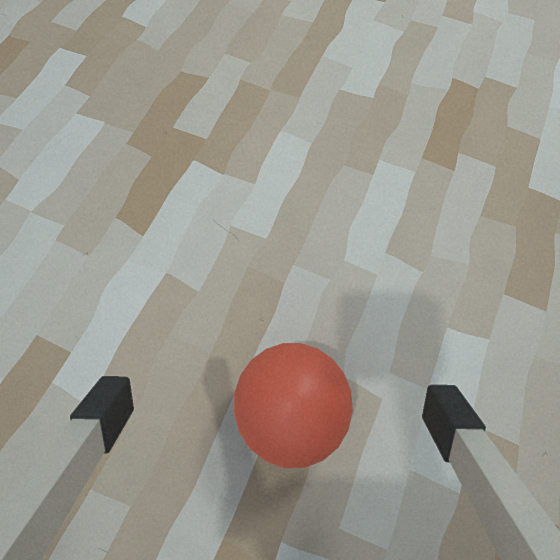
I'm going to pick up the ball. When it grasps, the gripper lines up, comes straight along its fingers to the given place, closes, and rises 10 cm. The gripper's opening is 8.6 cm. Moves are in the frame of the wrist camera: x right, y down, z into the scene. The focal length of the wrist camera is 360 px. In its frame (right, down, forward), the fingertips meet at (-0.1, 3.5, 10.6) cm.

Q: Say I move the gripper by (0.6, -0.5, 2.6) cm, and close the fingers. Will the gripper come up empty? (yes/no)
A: yes

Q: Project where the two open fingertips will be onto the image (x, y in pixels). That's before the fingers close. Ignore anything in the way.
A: (177, 358) and (412, 364)
